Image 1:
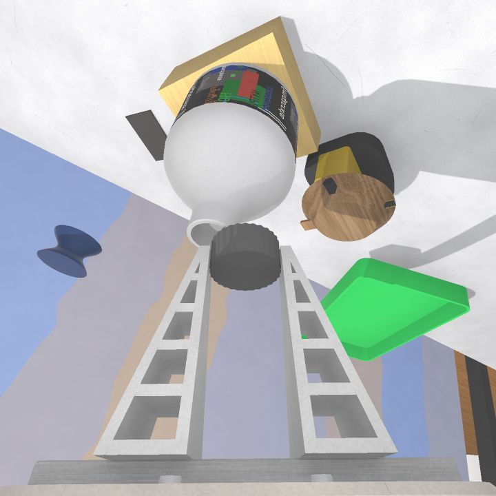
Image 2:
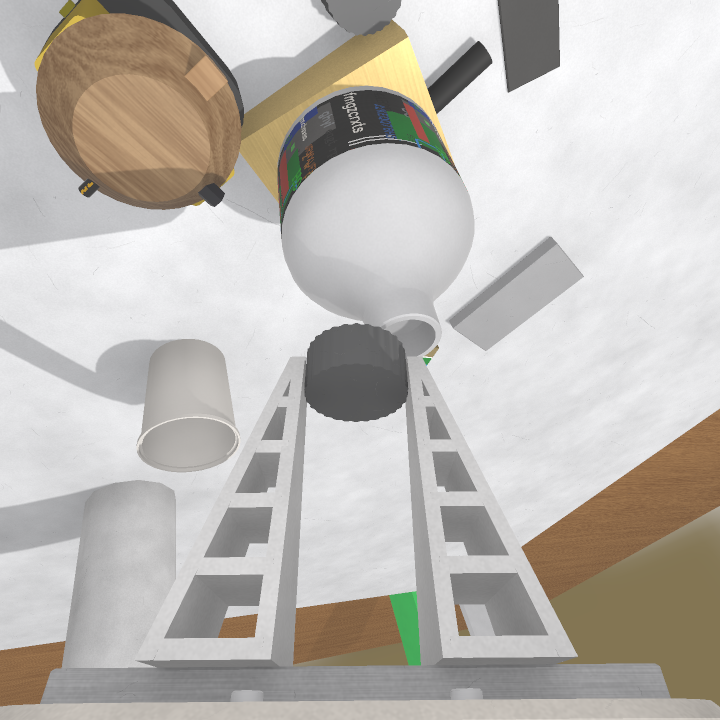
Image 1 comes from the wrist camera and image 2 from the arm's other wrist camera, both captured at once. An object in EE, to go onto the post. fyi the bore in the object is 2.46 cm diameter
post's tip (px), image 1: [211, 237]
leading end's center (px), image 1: [245, 245]
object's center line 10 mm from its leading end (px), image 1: [245, 264]
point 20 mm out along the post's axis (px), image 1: [201, 274]
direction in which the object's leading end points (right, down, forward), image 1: [-0.01, -0.79, 0.62]
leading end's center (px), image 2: [356, 356]
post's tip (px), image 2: [405, 340]
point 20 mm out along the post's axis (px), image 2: [420, 395]
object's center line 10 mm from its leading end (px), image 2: [356, 383]
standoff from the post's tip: 3.3 mm
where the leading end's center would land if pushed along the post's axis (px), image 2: [354, 348]
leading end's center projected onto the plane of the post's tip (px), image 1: [246, 239]
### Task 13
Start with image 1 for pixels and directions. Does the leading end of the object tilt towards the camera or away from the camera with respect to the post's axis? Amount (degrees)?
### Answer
1° away
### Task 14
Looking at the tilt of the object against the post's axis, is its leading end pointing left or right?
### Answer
left
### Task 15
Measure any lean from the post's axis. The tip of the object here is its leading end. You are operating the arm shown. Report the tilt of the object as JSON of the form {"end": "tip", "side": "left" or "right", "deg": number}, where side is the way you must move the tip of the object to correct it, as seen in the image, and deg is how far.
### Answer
{"end": "tip", "side": "right", "deg": 8}
